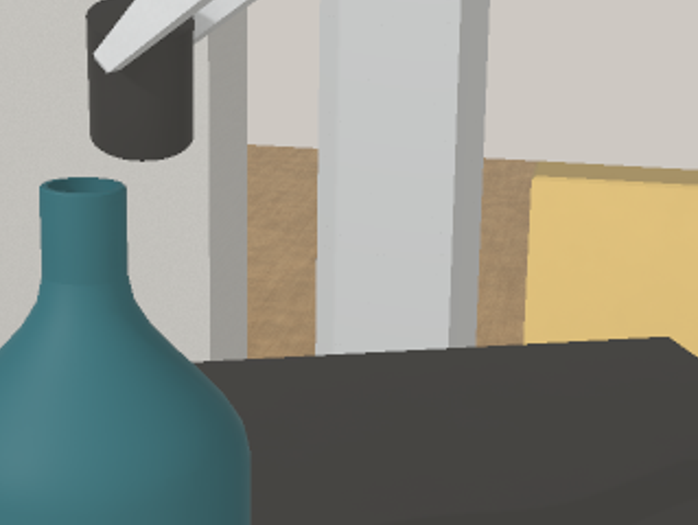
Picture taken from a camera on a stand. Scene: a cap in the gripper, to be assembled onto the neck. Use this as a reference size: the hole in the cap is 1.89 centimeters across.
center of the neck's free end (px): (82, 185)
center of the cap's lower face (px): (142, 135)
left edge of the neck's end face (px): (38, 185)
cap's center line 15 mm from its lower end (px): (141, 73)
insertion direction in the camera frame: [-0.05, 0.95, 0.30]
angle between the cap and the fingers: 42 degrees
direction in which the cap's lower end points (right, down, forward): [-0.11, 0.80, 0.59]
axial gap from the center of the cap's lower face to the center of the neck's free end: 4.9 mm
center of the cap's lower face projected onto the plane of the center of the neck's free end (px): (142, 158)
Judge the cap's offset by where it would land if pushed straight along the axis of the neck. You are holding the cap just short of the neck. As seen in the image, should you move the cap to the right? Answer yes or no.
No
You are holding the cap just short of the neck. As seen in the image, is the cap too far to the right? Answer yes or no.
Yes
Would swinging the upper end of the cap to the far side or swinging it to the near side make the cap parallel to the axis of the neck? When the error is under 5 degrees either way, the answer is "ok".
far side
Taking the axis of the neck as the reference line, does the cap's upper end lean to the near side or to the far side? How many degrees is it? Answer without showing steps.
near side, 20 degrees
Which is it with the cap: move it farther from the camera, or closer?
Move it closer to the camera, 28.0 mm.
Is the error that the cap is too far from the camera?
Yes
